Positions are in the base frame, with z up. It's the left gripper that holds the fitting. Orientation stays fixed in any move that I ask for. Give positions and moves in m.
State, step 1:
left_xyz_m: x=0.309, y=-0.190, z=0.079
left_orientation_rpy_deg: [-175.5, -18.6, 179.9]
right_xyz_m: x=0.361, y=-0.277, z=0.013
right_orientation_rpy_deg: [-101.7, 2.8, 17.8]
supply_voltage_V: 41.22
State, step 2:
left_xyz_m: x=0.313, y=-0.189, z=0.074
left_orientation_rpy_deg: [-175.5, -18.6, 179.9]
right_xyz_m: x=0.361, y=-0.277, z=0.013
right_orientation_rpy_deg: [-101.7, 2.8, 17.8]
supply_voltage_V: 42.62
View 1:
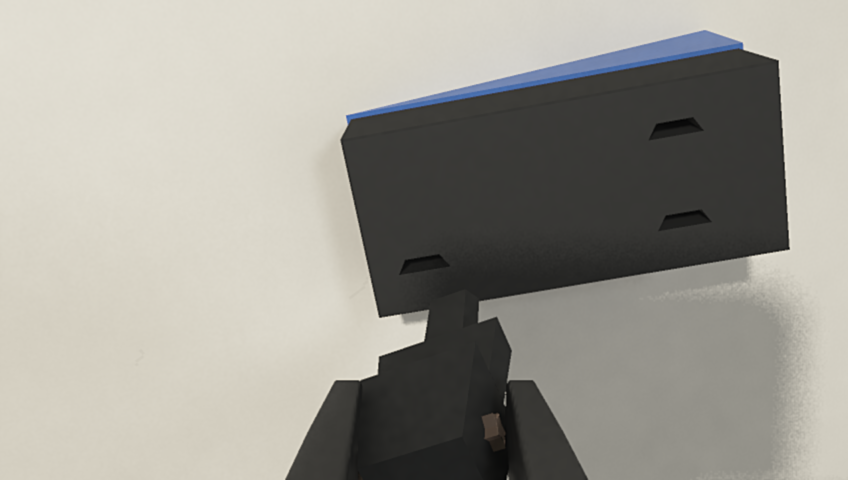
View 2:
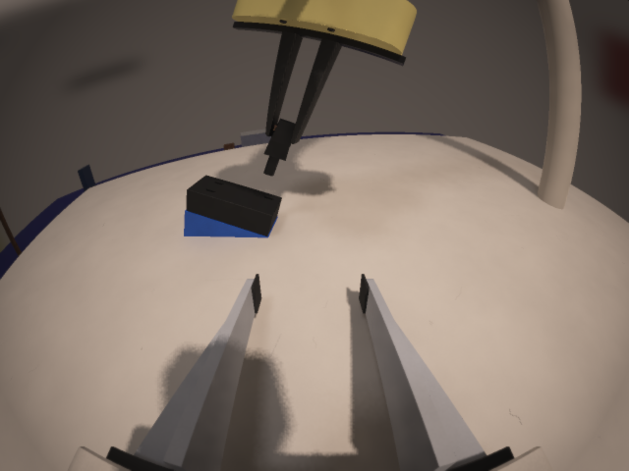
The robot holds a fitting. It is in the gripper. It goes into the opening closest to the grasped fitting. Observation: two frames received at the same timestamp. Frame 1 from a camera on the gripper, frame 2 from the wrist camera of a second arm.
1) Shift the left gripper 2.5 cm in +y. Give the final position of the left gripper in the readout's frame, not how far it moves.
x=0.313, y=-0.164, z=0.074
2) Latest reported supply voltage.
42.62 V
